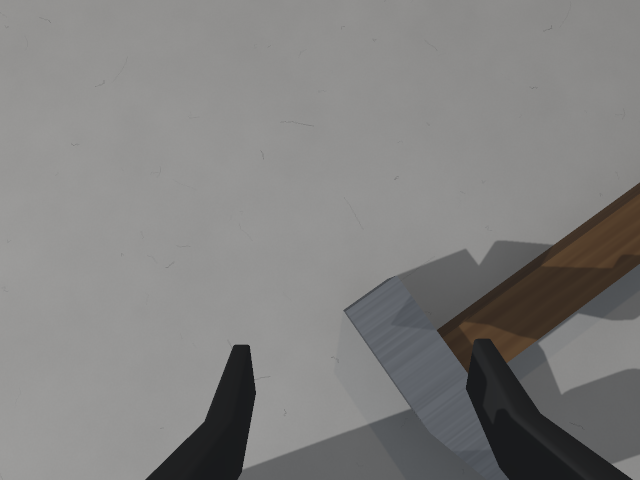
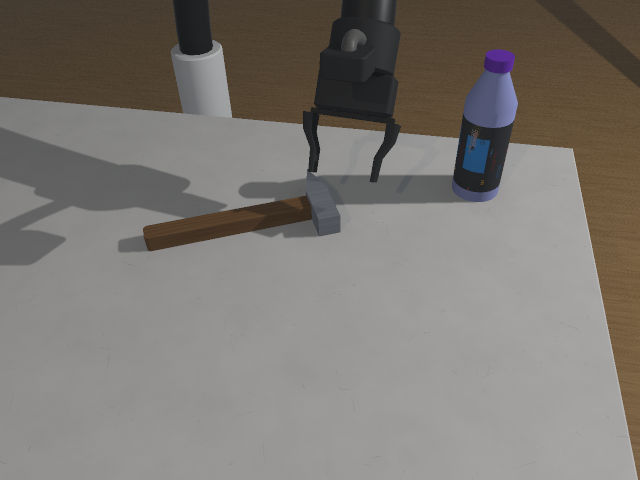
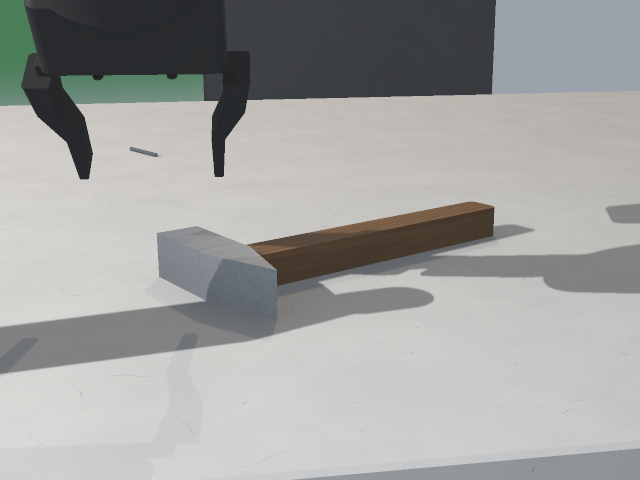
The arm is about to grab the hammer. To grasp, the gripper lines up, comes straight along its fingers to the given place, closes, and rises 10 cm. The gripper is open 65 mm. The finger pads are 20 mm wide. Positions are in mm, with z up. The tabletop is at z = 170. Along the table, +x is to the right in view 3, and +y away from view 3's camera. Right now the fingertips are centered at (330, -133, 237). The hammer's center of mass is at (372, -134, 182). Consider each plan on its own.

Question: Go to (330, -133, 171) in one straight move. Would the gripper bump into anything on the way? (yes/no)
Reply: yes

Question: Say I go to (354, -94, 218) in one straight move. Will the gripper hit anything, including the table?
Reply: No

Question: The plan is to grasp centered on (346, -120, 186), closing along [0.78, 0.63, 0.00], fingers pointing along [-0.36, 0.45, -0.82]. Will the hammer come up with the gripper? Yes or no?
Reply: Yes

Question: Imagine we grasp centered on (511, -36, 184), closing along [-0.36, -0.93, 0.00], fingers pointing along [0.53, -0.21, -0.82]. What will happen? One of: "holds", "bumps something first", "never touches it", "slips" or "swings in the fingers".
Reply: bumps something first

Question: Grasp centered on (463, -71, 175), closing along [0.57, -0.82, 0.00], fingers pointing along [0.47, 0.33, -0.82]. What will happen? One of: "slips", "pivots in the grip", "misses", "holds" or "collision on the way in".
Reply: collision on the way in

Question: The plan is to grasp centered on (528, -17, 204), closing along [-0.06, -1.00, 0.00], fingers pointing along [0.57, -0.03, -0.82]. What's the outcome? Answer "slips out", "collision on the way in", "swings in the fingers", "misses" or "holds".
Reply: misses

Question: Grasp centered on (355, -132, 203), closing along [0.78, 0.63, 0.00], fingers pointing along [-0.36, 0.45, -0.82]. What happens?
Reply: The fingers miss it, and close on air.

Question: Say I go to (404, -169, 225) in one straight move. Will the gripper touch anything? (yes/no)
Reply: no

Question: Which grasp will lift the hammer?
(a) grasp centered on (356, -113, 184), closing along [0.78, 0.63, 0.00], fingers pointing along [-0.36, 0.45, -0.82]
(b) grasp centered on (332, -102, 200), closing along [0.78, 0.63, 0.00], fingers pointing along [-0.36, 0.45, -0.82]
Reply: (a)

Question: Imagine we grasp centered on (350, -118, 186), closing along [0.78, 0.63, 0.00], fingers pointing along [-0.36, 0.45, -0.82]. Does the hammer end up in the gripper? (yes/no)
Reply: yes

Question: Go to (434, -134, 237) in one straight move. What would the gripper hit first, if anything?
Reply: Nothing

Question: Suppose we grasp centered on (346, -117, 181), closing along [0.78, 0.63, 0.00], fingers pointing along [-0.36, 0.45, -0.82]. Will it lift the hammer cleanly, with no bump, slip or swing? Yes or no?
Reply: Yes

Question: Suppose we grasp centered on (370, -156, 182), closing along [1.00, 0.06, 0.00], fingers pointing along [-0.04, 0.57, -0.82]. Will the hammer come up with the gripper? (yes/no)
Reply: yes

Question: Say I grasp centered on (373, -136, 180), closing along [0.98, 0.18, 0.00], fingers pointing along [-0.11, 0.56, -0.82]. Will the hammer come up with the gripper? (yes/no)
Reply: no

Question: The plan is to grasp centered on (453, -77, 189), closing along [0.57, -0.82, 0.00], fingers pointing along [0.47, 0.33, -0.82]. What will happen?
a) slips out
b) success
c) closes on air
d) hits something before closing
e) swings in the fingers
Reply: e
